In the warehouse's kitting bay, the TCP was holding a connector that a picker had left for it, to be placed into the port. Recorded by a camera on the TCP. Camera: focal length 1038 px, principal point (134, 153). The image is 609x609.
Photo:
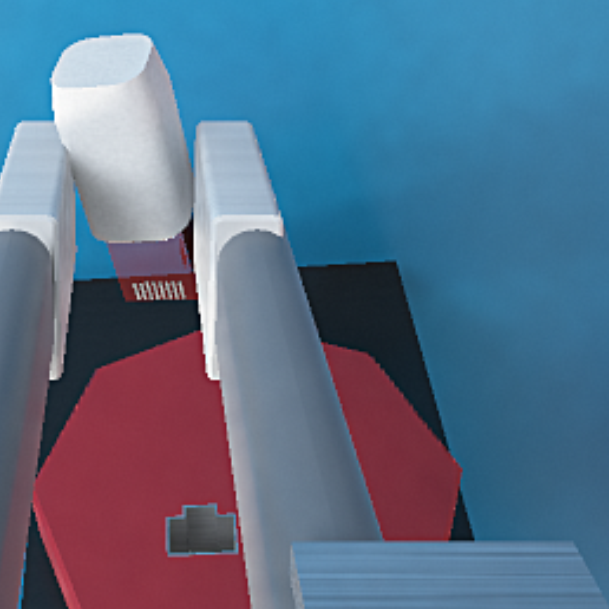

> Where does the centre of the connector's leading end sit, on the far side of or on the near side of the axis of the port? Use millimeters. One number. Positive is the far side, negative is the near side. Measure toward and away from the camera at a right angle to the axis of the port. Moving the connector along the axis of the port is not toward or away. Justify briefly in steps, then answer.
Tip at (165, 285), port at (201, 534)
Gap along the axis ≈ 61.4 mm
Pushed straight in, it lands at (187, 514)
Its miss has a component of 21.7 px to the far side
Scale that way ≈ 4.8 px/mm
Offset = 21.7 / 4.8 = 4.5 mm
=> 4.5

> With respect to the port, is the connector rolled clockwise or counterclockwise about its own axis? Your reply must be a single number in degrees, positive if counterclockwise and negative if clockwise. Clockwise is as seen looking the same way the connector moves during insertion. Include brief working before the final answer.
Across its tip, its midline runs from (129, 286) to (202, 284)
Matched to the port, that would run from (128, 291) to (203, 279)
So it's rolled about 11° clockwise
=> -11

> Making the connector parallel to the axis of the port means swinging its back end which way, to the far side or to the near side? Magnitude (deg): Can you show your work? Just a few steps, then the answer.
If it were straight, the connector would be seen about 45° from end-on
It's seen about 48° from end-on
Its back end leans 48 - 45 = 3° to the far side, so its tip points to the near side
=> 3° to the near side

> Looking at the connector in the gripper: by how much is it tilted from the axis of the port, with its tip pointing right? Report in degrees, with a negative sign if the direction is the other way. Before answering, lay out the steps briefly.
Tip at (165, 285)
30 mm back along its center line: (120, 127)
If it were straight, that would be at (151, 129)
The difference has a component of 30.2 px left
At about 7.36 px/mm, that's 30.2 / 7.36 = 4.1 mm
Its back end leans asin(4.1 / 30) = 8° that way, so its tip points right
=> 8

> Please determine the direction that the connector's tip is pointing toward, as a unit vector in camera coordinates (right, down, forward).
[0.22, 0.80, 0.56]

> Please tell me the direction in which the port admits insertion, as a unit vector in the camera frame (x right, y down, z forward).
[0.09, 0.78, 0.62]

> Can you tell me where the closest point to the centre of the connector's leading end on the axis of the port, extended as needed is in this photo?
(183, 306)

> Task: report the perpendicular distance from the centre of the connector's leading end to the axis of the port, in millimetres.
5.1
